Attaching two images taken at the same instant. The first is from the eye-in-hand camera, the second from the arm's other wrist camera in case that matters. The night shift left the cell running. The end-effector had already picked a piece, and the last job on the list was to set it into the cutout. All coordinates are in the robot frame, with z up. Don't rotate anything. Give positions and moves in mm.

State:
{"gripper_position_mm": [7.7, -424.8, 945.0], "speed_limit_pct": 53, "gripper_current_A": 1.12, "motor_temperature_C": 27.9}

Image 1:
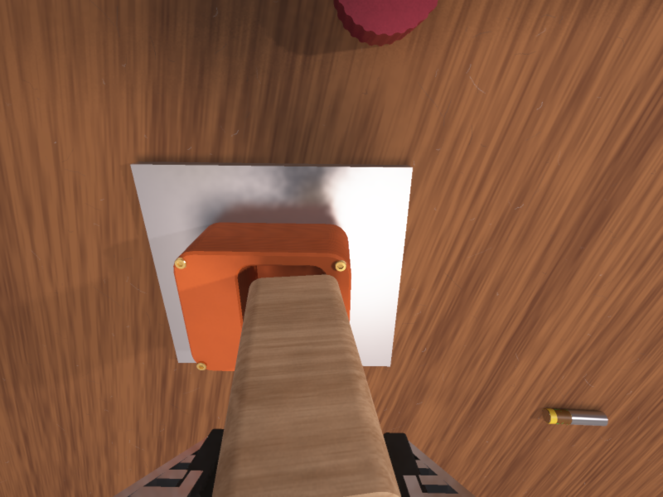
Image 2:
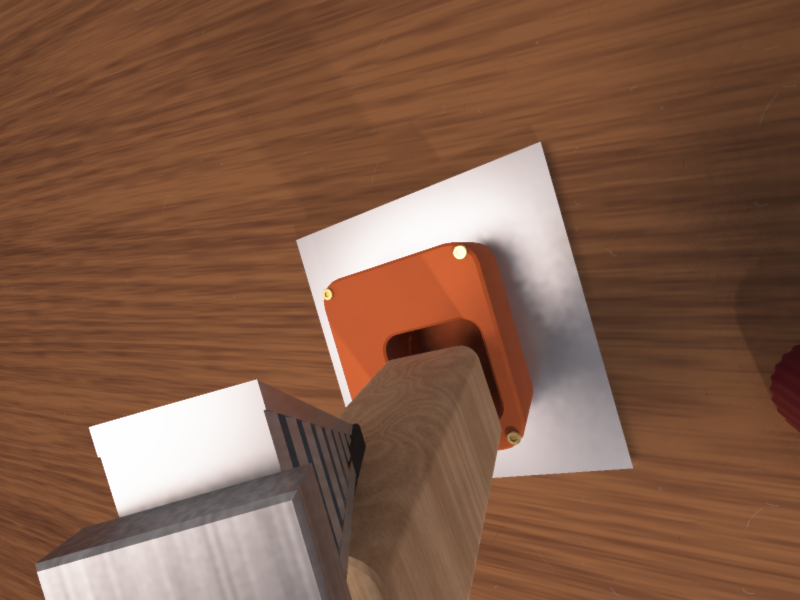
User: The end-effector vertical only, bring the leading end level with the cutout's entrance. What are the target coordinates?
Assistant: [7.7, -424.8, 938.6]
